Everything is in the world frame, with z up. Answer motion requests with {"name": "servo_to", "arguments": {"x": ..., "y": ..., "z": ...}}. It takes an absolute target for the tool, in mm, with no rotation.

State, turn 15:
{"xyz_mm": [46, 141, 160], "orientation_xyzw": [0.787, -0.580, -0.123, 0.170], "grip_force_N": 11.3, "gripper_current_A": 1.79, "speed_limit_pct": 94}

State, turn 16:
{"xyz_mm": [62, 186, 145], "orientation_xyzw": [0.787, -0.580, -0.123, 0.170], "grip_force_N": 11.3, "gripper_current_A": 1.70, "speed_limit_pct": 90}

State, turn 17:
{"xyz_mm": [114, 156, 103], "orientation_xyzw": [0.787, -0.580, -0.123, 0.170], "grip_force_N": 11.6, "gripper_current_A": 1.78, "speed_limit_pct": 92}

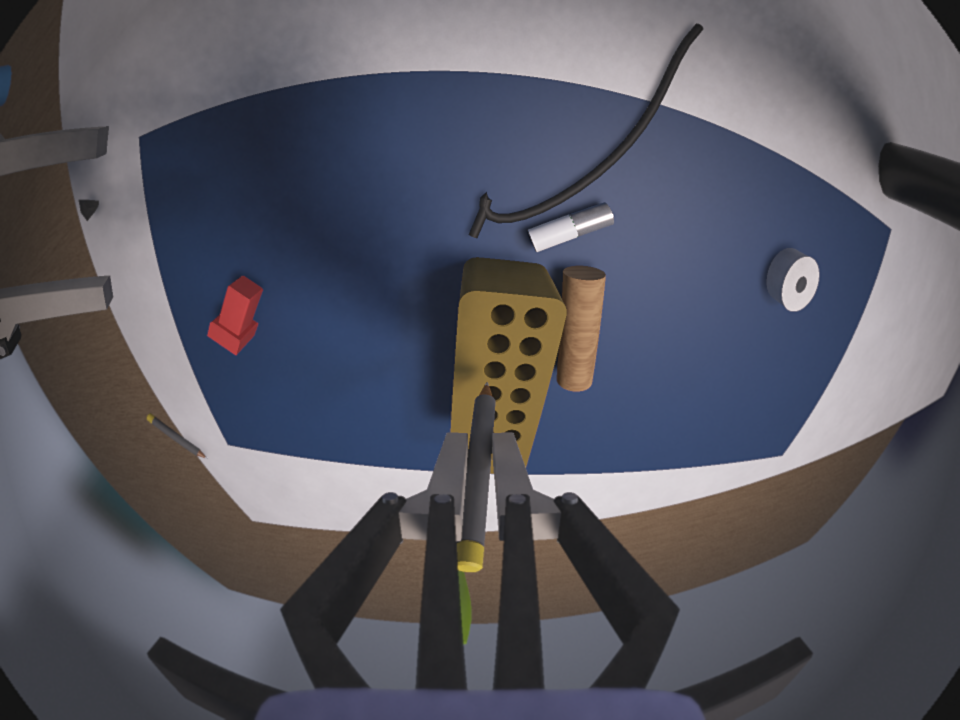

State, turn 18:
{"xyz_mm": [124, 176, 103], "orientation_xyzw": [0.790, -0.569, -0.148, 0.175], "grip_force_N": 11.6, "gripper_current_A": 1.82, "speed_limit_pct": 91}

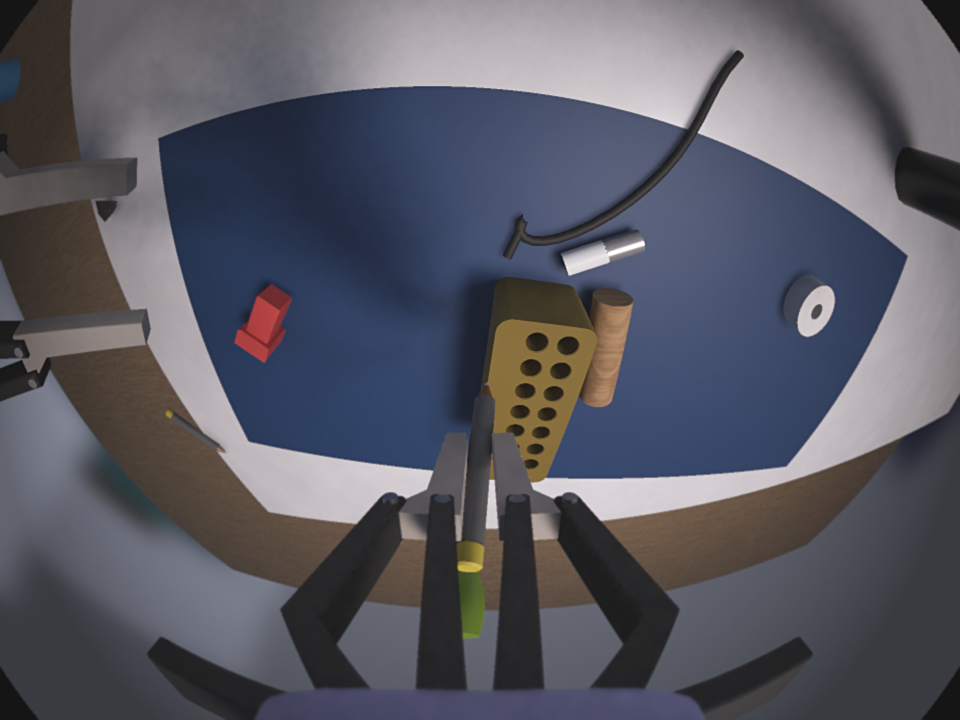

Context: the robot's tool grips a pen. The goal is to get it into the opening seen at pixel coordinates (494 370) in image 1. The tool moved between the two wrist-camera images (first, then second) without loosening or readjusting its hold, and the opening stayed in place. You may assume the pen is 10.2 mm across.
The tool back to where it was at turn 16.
{"name": "servo_to", "arguments": {"x": 62, "y": 186, "z": 145}}

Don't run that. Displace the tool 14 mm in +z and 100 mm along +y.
{"name": "servo_to", "arguments": {"x": 124, "y": 276, "z": 117}}
